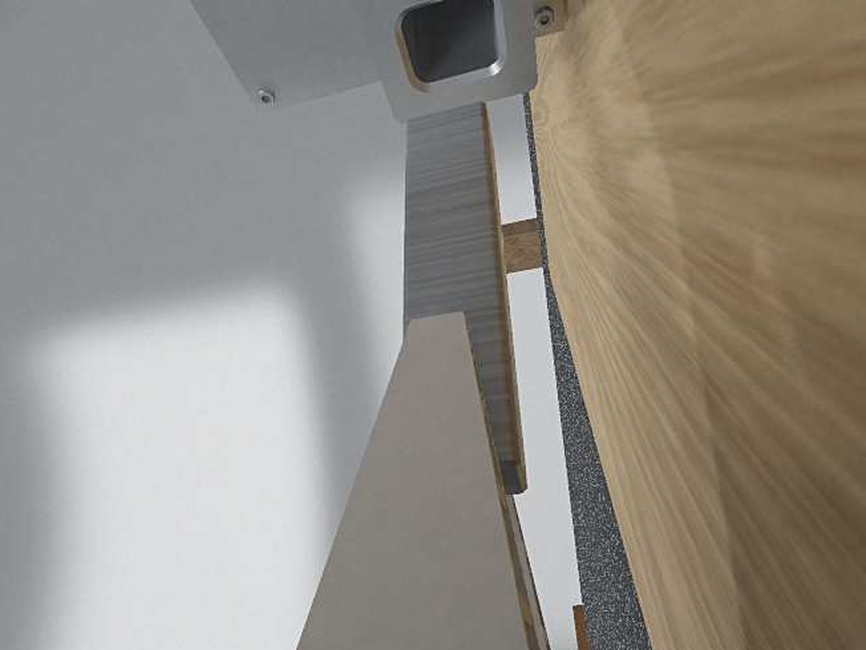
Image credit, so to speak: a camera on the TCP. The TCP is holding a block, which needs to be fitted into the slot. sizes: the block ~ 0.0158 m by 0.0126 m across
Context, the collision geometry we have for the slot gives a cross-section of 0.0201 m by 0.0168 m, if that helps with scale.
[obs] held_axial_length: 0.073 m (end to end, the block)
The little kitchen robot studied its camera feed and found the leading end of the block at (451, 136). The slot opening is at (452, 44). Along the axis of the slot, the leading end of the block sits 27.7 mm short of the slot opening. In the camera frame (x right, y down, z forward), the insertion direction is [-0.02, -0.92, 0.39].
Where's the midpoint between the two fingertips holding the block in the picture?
(452, 355)
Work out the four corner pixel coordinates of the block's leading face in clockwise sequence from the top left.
(408, 120), (482, 101), (491, 152), (423, 168)
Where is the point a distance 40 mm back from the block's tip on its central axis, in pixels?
(458, 295)
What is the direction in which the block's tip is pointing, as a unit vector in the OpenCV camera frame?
[0.00, -0.89, 0.47]
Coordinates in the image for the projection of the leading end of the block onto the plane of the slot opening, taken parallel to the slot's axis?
(444, 45)
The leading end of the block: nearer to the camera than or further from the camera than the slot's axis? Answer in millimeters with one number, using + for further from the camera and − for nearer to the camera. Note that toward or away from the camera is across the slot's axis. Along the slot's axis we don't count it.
0.1
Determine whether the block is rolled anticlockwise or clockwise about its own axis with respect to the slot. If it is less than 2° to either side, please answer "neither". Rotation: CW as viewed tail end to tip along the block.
neither
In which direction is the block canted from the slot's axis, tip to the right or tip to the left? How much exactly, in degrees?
Right, 1°
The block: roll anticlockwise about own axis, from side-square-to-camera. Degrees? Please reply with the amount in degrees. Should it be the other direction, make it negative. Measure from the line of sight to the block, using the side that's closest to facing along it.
10
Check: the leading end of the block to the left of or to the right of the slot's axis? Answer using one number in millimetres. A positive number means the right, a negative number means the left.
-1.6
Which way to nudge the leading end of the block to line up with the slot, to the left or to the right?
Right
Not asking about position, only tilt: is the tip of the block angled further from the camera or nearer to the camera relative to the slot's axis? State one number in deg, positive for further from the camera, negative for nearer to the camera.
5
